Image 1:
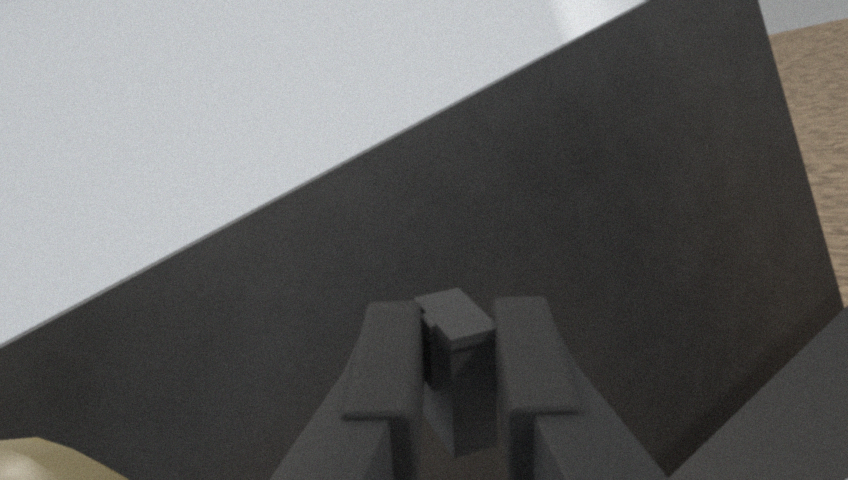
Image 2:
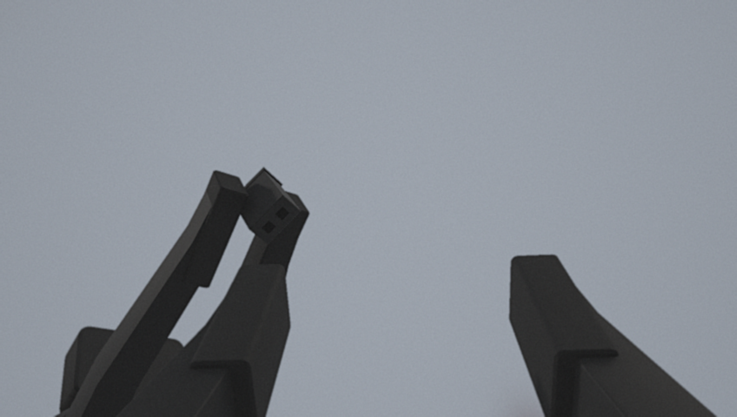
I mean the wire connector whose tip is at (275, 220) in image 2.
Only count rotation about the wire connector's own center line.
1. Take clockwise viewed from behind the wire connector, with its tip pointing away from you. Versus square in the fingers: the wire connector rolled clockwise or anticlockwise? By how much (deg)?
Anticlockwise, 24°
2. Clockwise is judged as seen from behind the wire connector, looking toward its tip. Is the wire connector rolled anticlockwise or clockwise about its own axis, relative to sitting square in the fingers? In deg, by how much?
Anticlockwise, 24°
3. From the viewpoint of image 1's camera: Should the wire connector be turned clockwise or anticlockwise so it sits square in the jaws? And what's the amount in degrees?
Clockwise, 24°
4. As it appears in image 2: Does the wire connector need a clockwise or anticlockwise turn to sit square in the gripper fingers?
Anticlockwise
